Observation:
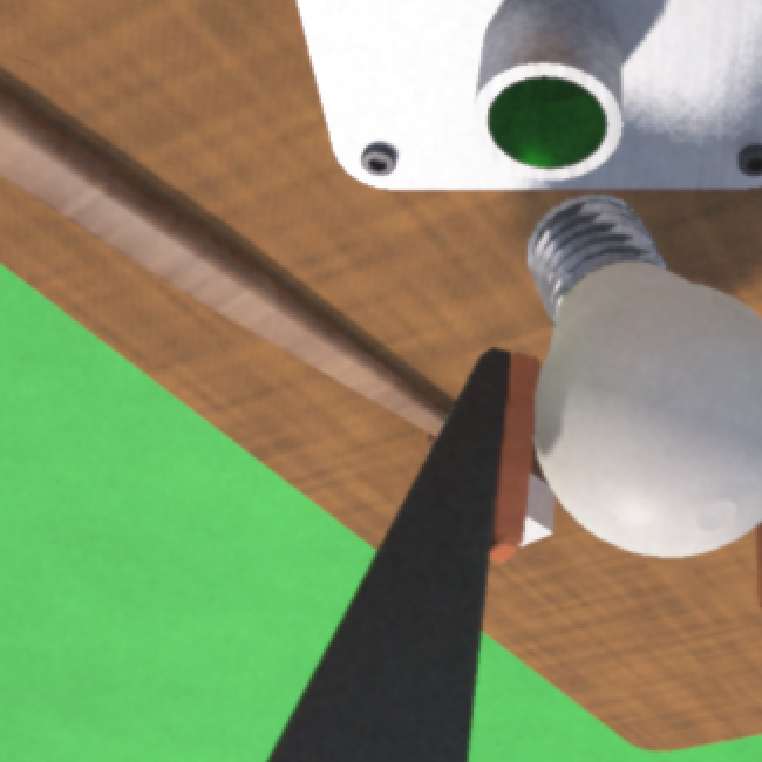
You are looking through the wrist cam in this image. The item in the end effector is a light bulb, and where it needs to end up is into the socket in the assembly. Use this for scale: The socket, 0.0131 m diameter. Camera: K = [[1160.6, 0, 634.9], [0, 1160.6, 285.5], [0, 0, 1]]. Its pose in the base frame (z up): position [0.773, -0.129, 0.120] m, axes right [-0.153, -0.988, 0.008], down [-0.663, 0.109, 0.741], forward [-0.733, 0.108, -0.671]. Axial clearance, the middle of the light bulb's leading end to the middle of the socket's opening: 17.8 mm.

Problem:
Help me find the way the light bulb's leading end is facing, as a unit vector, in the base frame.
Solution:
[-0.13, 0.32, -0.94]
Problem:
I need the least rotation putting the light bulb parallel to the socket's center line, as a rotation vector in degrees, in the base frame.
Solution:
[-18, -7, 0]
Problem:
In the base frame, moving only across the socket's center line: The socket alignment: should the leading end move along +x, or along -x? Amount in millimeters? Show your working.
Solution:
Move right ≈ -4.3 mm, along [-0.23, -0.97, 0.00]
Move to the far side ≈ 0.2 mm, along [-0.97, 0.23, 0.00]
x: -4.3 × -0.23 + 0.2 × -0.97 = 0.8 mm
So: 0.8 mm +x
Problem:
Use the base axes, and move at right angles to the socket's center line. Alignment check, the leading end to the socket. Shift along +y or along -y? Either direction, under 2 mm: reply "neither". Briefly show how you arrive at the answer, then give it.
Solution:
Move right ≈ -4.3 mm, along [-0.23, -0.97, 0.00]
Move to the far side ≈ 0.2 mm, along [-0.97, 0.23, 0.00]
y: -4.3 × -0.97 + 0.2 × 0.23 = 4.2 mm
So: +y
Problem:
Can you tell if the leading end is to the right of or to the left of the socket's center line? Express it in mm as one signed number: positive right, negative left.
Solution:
4.3
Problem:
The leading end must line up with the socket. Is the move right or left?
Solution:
Left
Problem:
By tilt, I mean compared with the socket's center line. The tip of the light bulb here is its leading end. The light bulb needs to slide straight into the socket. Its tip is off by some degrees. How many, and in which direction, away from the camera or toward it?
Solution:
12 degrees, away from the camera.
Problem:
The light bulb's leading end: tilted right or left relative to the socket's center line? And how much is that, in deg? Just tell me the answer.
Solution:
16 degrees left
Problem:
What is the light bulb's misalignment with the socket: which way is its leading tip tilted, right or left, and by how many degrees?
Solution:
Left, 16 degrees
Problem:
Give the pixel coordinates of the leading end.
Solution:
[584, 242]
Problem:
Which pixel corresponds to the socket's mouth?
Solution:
[547, 124]
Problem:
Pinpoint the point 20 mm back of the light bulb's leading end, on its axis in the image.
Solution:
[647, 373]
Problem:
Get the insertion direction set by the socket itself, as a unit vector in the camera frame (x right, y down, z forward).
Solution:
[-0.01, -0.74, 0.67]
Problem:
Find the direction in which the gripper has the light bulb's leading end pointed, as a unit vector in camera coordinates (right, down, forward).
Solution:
[-0.30, -0.58, 0.76]
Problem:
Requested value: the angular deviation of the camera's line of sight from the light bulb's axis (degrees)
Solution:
38
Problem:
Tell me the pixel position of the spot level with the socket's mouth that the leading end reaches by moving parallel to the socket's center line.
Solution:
[587, 124]
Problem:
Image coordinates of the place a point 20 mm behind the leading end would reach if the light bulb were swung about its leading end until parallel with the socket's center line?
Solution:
[579, 409]
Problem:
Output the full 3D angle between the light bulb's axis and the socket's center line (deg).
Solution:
20
